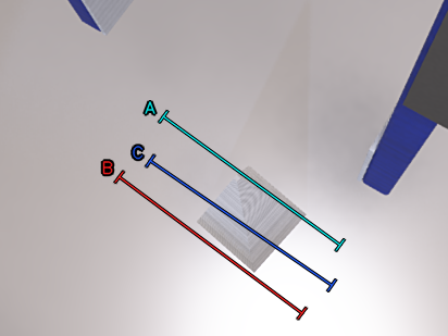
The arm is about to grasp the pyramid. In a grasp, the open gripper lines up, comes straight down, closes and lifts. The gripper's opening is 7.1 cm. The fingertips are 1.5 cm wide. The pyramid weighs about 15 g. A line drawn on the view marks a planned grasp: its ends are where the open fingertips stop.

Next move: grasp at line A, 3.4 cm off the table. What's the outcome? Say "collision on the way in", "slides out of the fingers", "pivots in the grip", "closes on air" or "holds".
holds
